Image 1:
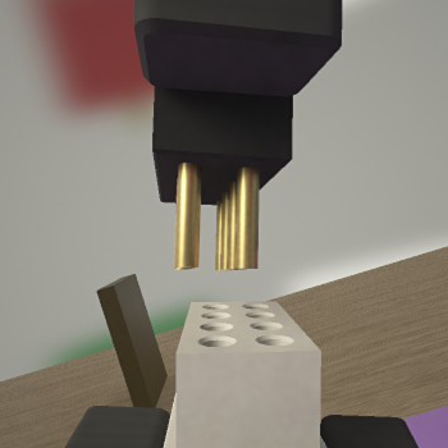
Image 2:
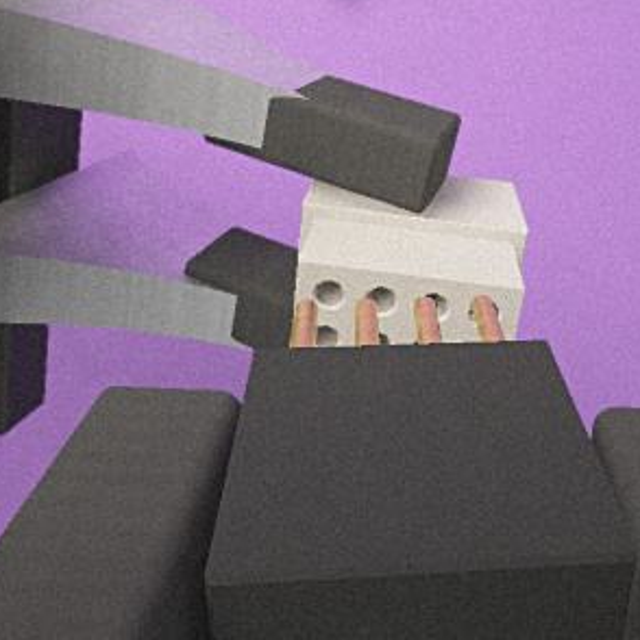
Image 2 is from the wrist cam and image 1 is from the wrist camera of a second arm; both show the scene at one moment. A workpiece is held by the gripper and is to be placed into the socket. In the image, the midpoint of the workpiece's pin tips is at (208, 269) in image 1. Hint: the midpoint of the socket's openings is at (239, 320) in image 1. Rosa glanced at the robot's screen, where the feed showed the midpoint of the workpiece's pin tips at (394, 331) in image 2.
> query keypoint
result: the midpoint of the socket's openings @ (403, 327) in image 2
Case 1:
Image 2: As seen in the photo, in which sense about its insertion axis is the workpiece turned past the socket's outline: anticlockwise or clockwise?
anticlockwise

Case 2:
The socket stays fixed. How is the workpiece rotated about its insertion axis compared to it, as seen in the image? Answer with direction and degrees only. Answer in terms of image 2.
counterclockwise 6 degrees
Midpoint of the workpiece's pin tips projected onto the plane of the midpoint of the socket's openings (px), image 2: (397, 296)

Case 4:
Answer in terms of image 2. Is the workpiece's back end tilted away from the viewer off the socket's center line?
Yes

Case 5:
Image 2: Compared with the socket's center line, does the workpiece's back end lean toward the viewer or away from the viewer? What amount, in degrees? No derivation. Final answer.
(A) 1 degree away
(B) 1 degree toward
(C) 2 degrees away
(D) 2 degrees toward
C
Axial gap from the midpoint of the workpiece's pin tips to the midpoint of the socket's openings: 5.7 mm
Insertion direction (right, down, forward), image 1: [0.00, 1.00, 0.03]
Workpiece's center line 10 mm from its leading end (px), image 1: (211, 174)
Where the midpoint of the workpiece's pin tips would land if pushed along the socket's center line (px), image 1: (208, 323)
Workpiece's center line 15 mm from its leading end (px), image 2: (407, 472)
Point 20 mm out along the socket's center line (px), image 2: (392, 498)

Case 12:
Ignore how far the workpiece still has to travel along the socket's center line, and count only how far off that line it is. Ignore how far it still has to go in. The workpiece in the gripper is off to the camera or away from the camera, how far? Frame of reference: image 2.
To the camera, 3.4 mm.
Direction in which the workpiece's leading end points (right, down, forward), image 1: [-0.02, 1.00, -0.08]
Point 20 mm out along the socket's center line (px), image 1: (240, 133)

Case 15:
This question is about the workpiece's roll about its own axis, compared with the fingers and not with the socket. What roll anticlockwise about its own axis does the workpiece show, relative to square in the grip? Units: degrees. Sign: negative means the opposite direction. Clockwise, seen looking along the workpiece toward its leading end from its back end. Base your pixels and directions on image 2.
0

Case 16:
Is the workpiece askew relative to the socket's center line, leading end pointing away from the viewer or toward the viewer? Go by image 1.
Toward

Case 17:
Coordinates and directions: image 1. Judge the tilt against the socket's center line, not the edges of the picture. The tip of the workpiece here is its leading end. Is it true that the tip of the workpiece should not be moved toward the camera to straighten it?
Yes
